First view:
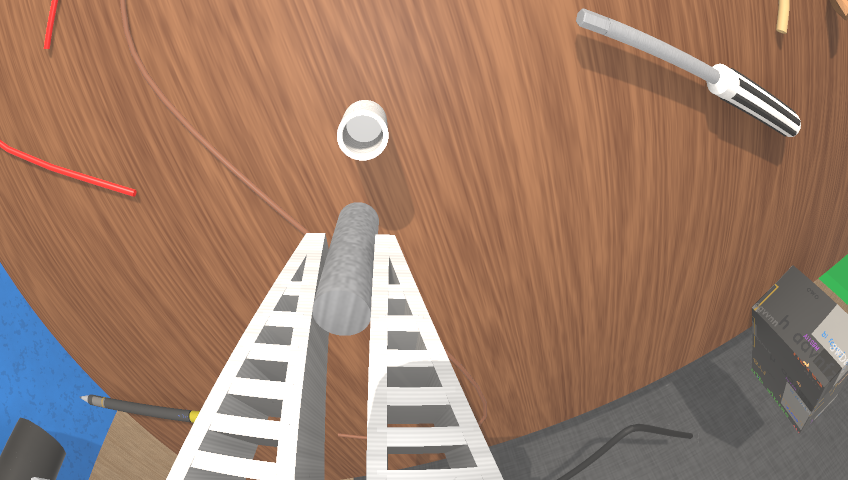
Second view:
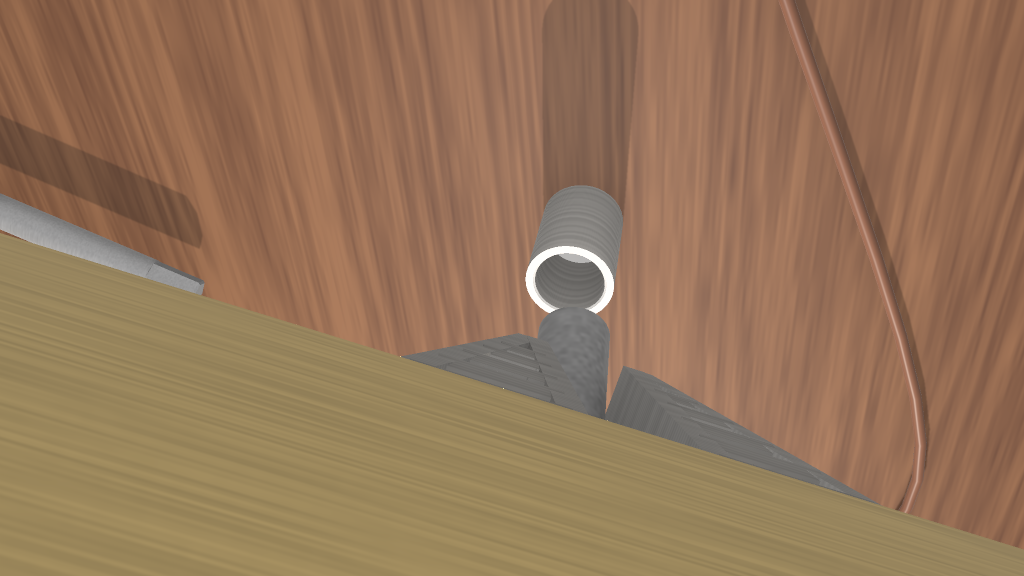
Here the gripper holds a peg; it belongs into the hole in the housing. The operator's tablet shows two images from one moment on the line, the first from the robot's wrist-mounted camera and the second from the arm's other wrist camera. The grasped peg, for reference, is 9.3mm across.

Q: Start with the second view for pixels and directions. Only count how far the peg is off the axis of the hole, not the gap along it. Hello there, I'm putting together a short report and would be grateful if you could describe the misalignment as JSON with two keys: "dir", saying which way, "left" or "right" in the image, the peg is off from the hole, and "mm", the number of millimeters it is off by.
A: {"dir": "right", "mm": 2.1}
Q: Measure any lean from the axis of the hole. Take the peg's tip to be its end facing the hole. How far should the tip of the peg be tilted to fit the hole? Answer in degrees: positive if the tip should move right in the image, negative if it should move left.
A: +3°
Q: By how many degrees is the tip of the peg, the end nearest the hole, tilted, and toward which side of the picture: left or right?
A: 3° to the left
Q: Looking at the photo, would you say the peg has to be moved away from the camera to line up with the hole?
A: Yes
